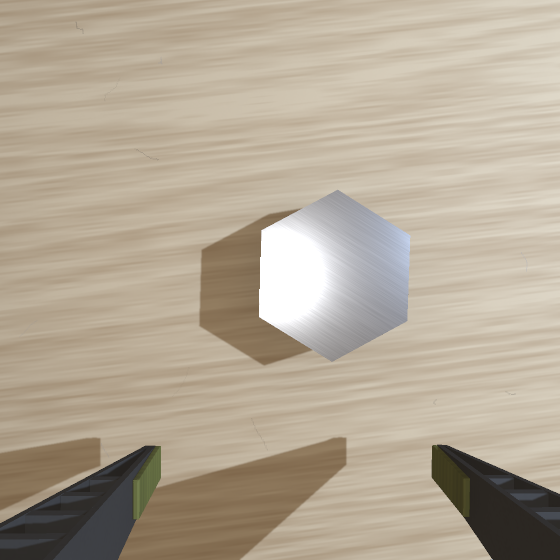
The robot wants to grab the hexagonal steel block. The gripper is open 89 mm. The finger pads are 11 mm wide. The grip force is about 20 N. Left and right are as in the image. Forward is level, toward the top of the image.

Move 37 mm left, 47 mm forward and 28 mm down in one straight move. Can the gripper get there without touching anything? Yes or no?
No
